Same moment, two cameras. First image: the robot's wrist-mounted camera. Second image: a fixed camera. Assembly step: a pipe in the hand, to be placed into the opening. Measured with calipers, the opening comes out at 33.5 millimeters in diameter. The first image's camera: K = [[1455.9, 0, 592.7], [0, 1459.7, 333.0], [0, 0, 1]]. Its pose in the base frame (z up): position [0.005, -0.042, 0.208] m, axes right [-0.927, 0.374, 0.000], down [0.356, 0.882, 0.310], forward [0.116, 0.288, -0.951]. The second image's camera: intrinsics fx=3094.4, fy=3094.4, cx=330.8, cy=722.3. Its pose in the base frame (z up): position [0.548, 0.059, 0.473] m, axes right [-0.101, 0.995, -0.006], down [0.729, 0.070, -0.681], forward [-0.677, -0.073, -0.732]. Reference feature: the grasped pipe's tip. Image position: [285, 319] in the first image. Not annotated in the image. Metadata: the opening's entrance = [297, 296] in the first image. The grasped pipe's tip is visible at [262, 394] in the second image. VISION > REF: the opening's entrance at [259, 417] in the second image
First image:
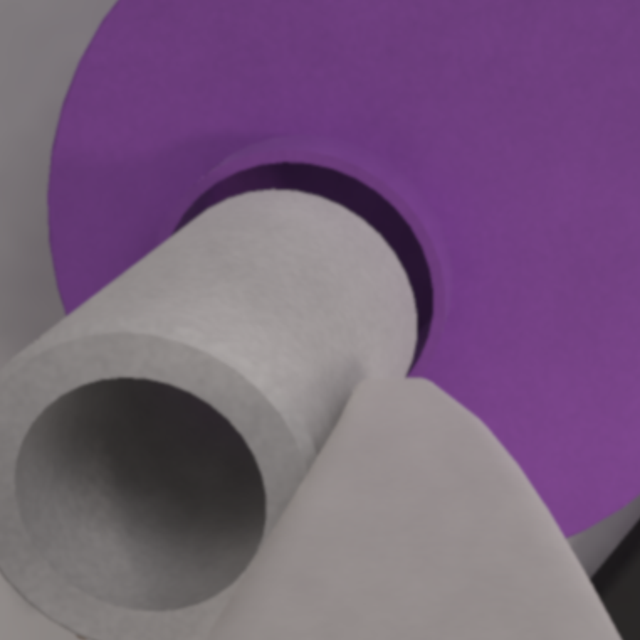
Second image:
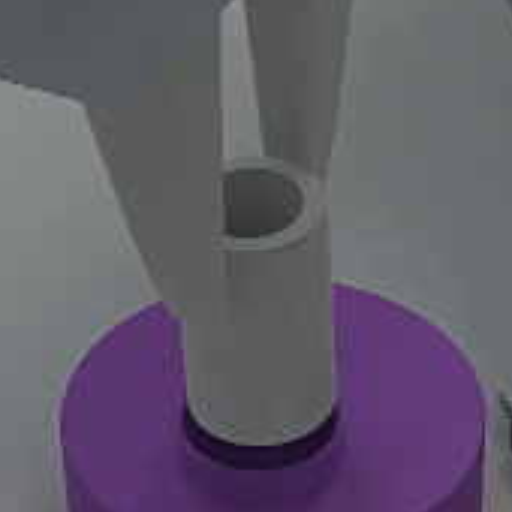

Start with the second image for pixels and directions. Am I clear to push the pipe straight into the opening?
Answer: Yes. It's lined up and straight, so push it straight in.
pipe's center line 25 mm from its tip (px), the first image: [227, 391]
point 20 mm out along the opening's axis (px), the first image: [262, 348]
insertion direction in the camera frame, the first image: [0.00, -0.31, 0.95]
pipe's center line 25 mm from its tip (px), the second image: [256, 304]
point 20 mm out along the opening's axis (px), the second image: [257, 344]
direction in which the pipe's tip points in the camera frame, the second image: [0.03, 0.66, 0.75]
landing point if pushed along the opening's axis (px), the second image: [262, 418]
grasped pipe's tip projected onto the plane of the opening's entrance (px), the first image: [296, 302]
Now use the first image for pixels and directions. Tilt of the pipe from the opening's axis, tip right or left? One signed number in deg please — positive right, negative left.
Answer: 2.3
